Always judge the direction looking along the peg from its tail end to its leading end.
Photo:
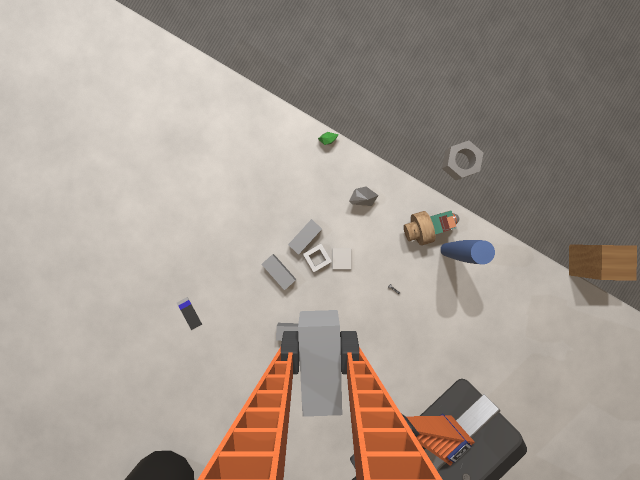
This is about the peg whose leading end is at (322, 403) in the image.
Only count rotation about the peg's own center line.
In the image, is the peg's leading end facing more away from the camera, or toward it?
away

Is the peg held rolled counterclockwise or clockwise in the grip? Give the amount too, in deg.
0°
